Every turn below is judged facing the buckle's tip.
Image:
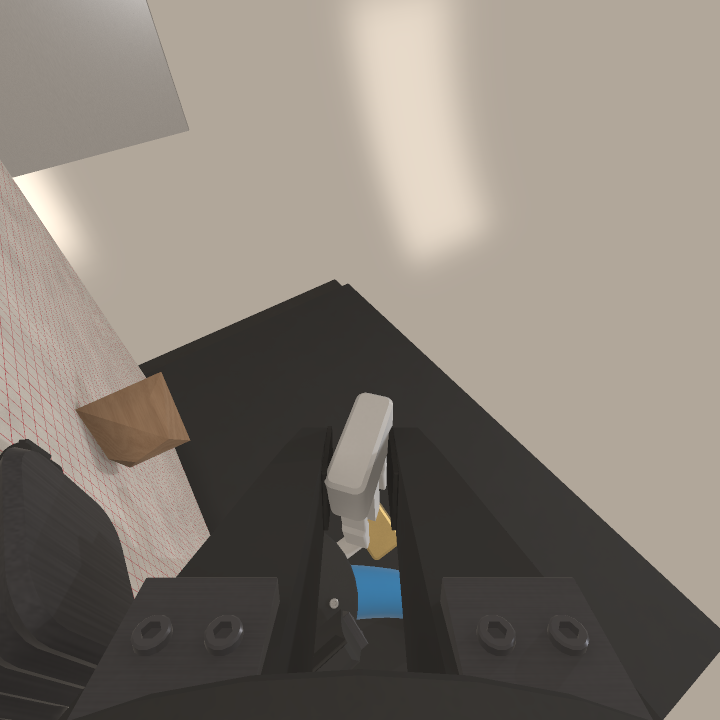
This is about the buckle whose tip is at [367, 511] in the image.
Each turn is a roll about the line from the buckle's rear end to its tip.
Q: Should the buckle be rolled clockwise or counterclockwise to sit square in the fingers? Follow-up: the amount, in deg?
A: 18° clockwise
